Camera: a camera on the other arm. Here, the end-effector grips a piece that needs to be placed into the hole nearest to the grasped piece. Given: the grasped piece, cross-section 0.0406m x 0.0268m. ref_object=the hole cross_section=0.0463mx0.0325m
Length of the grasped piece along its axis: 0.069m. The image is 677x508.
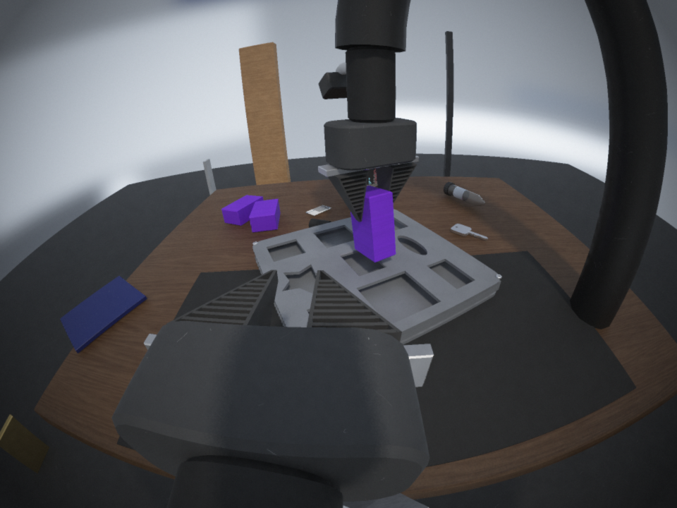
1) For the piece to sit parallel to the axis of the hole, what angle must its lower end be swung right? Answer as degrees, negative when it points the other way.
-4
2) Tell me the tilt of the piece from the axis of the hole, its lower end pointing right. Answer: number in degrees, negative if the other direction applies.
+4
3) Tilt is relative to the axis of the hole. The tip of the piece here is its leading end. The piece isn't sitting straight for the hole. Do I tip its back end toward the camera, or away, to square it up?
Toward
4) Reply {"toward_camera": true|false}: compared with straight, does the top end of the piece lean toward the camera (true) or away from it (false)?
{"toward_camera": false}
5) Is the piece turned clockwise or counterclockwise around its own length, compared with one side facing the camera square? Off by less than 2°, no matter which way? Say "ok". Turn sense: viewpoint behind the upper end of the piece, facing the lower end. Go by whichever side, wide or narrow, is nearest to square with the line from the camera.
counterclockwise
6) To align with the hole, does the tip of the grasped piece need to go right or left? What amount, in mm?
left, 13.7 mm
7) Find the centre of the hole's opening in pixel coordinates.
(362, 260)
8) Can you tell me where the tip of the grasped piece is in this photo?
(374, 252)
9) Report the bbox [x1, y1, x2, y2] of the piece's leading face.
[356, 243, 394, 262]
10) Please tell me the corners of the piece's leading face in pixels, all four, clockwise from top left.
(356, 249), (374, 243), (394, 255), (375, 262)
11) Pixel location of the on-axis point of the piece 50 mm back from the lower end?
(370, 208)
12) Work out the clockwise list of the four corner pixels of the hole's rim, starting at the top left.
(340, 255), (364, 247), (386, 266), (359, 275)
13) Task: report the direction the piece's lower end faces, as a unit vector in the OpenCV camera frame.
[0.13, 0.89, 0.45]
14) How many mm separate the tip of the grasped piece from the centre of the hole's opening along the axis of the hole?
10.1 mm
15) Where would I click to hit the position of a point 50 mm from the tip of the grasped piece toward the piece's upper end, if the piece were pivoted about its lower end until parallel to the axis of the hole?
(374, 209)
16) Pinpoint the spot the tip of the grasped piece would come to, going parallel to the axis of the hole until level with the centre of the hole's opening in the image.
(374, 260)
